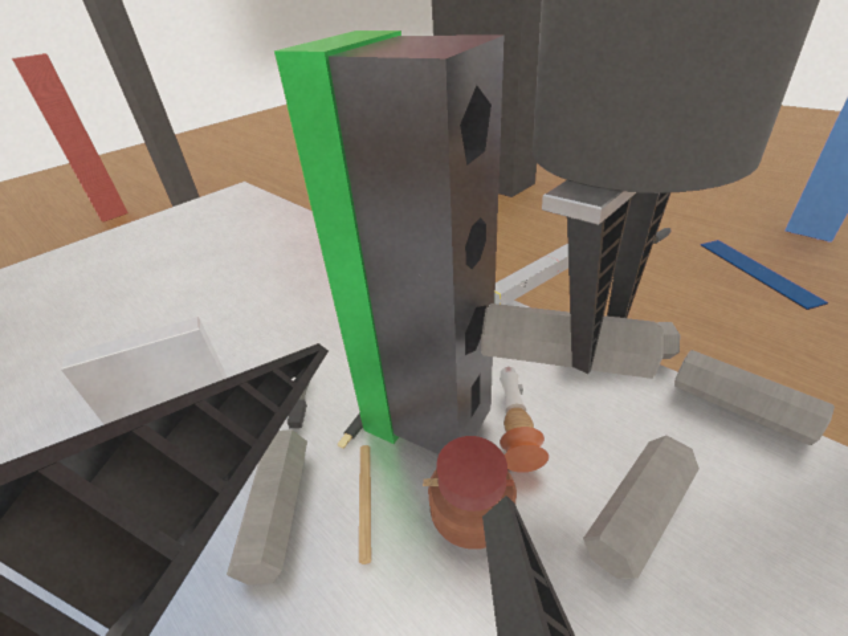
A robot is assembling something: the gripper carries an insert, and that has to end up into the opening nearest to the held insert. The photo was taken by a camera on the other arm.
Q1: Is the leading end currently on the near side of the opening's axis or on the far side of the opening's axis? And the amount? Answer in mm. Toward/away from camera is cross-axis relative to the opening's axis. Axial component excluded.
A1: Can't tell exactly from this view: somewhere between 5.0 mm to the near side and 5.0 mm to the far side. I'd look again from closer, or from another side.

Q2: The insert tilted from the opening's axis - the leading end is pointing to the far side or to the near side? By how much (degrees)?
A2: 13° to the near side

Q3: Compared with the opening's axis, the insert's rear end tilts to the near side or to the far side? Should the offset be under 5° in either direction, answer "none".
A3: far side
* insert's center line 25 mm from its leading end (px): [531, 334]

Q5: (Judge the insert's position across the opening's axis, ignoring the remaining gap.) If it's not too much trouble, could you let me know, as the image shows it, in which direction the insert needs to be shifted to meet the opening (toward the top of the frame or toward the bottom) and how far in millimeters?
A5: Toward the bottom of the frame, 2.1 mm

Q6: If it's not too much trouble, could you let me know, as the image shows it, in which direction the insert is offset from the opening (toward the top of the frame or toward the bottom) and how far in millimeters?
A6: Toward the top of the frame, 2.1 mm
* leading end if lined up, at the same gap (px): [484, 332]
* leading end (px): [484, 328]

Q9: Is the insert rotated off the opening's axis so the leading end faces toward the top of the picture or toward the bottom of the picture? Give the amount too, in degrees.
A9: 10° down

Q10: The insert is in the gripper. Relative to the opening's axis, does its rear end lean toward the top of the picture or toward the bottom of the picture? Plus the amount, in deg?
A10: 10° up
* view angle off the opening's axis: 71°
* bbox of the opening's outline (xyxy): [465, 305, 486, 354]
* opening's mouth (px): [475, 329]
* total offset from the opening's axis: 2.5 mm
